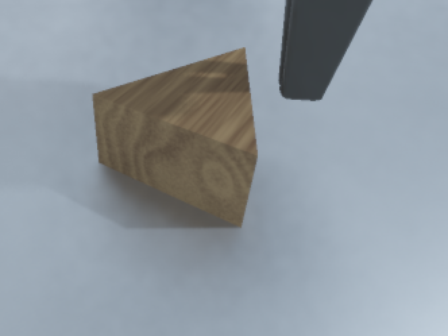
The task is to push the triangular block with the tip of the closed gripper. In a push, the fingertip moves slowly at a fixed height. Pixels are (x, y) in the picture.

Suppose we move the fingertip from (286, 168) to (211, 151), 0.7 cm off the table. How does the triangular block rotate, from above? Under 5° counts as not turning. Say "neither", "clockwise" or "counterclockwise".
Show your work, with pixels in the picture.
In the picture, it goes mostly left.
The center of mass is at (194, 128). Projected to the push's height, it's at (192, 148).
The push's line passes through the center of mass.
Pushing left, through the center of mass, slides it with almost no turn.
Answer: neither
